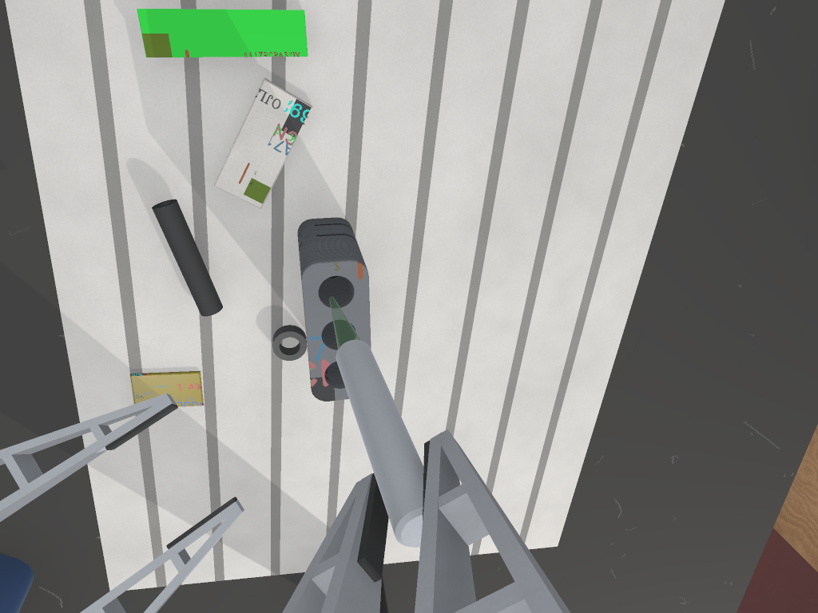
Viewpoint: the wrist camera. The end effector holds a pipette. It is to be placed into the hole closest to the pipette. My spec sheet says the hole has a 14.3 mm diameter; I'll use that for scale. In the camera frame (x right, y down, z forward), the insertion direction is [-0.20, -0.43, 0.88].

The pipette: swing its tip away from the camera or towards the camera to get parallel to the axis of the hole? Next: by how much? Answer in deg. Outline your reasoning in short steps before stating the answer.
Tip at [331, 298]
50 mm back along its center line: [358, 367]
If it were straight, that would be at [344, 367]
The difference has a component of 3.4 px away from the camera
At about 2.76 px/mm, that's 3.4 / 2.76 = 1.2 mm
Its tail end leans asin(1.2 / 50) = 1° that way, so its tip points towards the camera
Final answer: 1° away

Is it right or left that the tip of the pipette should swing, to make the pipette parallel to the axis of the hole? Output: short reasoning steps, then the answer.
Tip at [331, 298]
50 mm back along its center line: [358, 367]
If it were straight, that would be at [344, 367]
The difference has a component of 13.5 px right
At about 3.29 px/mm, that's 13.5 / 3.29 = 4.1 mm
Its tail end leans asin(4.1 / 50) = 5° that way, so its tip points left
Final answer: right

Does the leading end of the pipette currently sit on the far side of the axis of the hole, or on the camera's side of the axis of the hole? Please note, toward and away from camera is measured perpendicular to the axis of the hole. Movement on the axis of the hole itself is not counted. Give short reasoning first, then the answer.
Tip at [331, 298], hole at [336, 292]
Gap along the axis ≈ 7.2 mm
Pushed straight in, it lands at [329, 290]
Its miss has a component of 2.9 px towards the camera
Scale that way ≈ 2.29 px/mm
Offset = 2.9 / 2.29 = 1.3 mm
Final answer: camera's side

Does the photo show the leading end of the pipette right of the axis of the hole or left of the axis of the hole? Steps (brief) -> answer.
Tip at [331, 298], hole at [336, 292]
Gap along the axis ≈ 7.2 mm
Pushed straight in, it lands at [329, 290]
Its miss has a component of 6.1 px left
Scale that way ≈ 2.54 px/mm
Offset = 6.1 / 2.54 = 2.4 mm
Final answer: left
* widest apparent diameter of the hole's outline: 36 px
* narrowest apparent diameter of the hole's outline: 32 px
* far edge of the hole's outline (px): [339, 308]
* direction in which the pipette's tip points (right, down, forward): [-0.29, -0.44, 0.85]
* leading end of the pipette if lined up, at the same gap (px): [338, 300]
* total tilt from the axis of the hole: 5°
